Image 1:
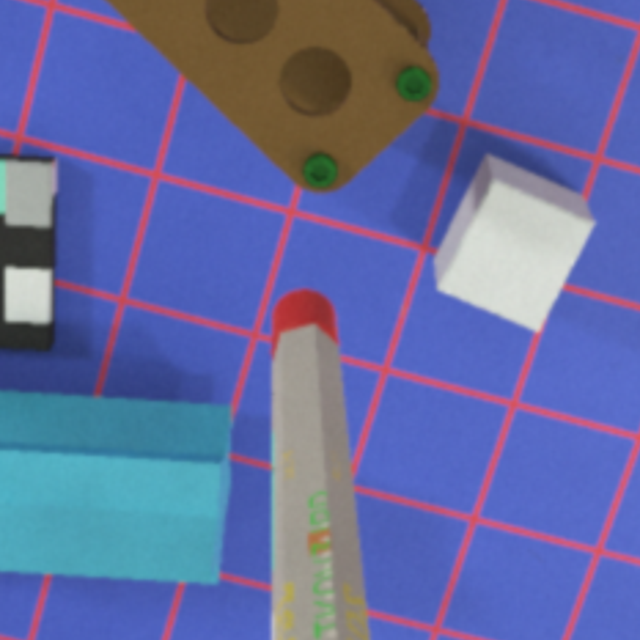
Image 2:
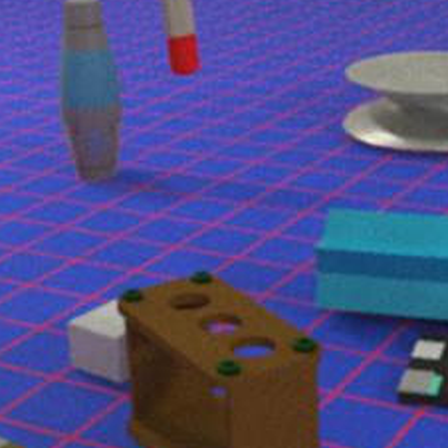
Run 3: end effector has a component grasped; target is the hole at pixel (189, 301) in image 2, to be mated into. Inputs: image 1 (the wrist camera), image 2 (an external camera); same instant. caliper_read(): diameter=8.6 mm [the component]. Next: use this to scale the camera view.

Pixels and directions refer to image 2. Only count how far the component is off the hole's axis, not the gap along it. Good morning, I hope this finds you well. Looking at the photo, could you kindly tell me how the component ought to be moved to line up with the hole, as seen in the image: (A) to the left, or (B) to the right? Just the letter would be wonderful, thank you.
A
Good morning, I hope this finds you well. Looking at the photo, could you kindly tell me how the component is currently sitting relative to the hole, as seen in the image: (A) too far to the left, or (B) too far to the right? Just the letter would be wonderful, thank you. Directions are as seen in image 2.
B
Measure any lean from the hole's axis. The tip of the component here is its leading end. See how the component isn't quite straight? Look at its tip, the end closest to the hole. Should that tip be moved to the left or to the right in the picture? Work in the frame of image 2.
Left
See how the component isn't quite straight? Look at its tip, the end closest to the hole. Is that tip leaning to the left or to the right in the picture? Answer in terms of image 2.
Right
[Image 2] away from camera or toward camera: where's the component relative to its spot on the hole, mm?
away from camera, 14.3 mm
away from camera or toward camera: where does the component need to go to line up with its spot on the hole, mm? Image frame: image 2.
toward camera, 14.3 mm
